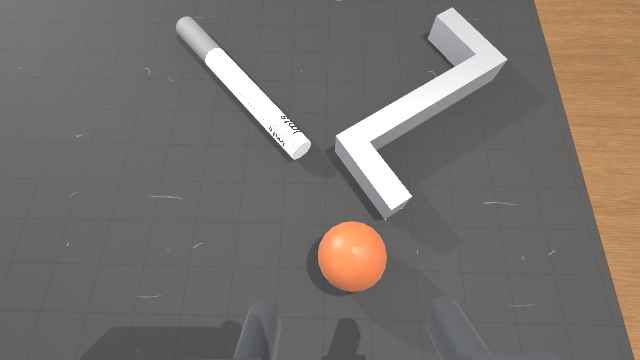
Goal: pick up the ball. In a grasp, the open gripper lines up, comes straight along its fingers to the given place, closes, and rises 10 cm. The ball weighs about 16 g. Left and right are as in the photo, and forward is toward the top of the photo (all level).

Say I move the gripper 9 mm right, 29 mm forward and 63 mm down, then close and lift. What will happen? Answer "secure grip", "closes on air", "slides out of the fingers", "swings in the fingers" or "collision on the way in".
secure grip

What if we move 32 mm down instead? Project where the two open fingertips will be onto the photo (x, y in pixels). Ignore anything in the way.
(289, 317) and (404, 315)
